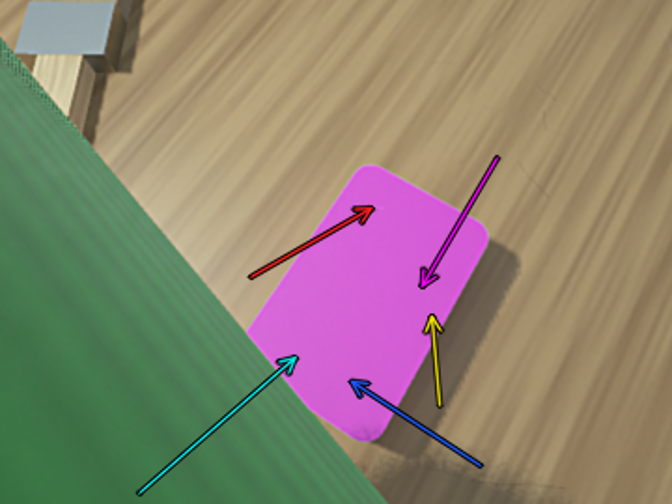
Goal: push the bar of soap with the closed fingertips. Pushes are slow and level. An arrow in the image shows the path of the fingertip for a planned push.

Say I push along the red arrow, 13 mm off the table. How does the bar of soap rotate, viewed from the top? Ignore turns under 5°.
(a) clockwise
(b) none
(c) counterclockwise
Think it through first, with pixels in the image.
The push goes from (250, 277) to (371, 208).
In the image, it goes mostly right.
The center of mass is at (367, 297).
The push's line passes above the center of mass.
Pushing right, above the center of mass, turns it clockwise.
Answer: a
